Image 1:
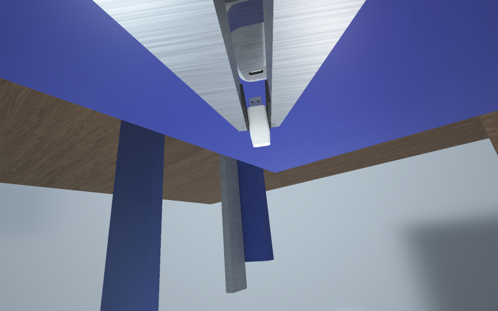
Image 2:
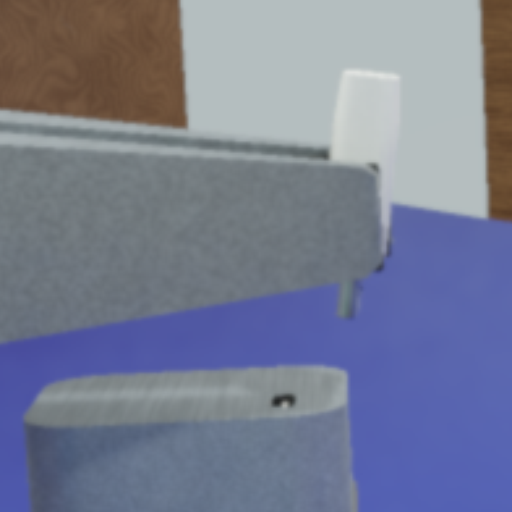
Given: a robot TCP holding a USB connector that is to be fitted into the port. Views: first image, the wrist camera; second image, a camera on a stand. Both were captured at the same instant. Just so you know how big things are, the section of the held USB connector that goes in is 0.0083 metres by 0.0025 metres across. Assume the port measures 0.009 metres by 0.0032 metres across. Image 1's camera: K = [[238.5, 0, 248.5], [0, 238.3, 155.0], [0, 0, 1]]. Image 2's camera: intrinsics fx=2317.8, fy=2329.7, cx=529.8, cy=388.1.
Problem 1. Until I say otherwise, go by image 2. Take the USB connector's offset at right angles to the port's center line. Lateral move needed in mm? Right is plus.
-9 mm

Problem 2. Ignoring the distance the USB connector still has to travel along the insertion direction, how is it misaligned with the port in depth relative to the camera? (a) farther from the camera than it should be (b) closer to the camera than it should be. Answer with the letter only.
b

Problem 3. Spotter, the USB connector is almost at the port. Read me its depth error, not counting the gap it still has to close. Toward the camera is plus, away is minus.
+4 mm

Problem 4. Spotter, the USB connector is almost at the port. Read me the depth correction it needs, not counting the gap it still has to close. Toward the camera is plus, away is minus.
-4 mm

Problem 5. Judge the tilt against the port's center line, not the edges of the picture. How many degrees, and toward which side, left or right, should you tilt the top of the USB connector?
8 degrees, left

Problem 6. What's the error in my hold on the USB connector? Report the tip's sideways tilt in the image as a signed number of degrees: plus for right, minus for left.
-8°
